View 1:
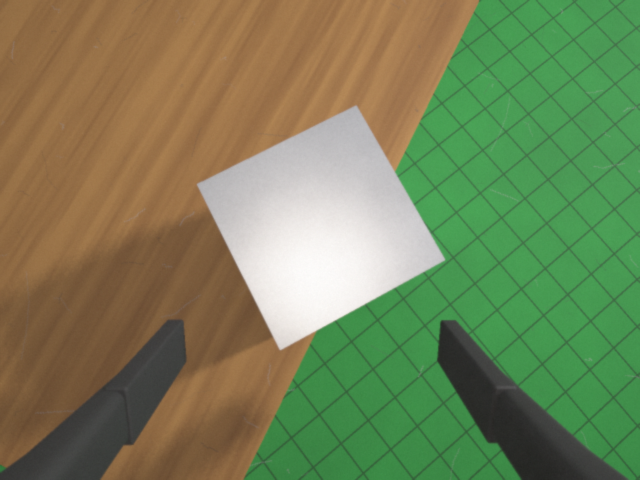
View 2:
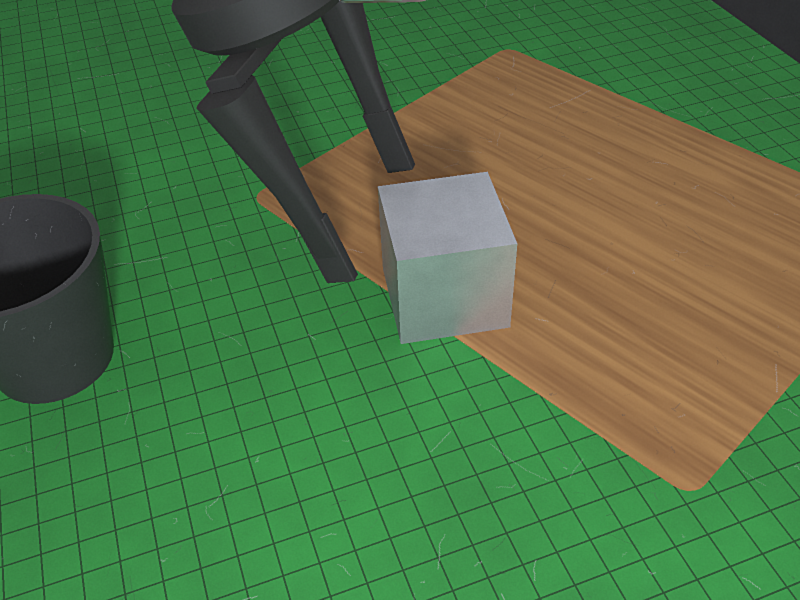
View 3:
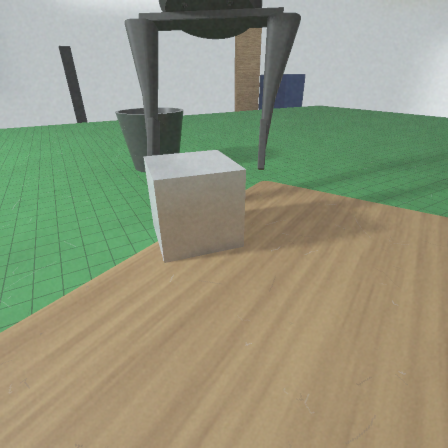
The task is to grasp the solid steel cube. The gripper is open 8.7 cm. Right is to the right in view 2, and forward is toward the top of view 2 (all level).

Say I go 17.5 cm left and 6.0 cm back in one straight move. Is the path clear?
No
